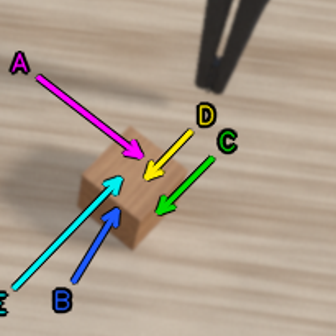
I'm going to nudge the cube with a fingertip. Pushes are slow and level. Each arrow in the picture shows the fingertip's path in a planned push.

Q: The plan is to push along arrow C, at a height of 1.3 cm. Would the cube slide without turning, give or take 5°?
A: No
